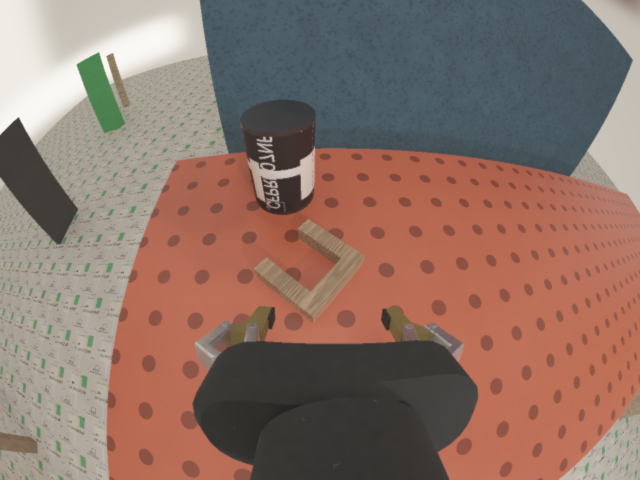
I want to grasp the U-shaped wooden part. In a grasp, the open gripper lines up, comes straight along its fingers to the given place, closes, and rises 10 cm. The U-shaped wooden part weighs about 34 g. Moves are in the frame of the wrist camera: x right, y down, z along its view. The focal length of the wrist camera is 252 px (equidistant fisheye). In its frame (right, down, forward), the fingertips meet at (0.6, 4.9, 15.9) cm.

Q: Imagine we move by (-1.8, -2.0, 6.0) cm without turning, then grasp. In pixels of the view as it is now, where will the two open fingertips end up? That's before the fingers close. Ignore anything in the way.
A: (267, 271) and (346, 273)

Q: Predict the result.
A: The fingers miss it, and close on air.
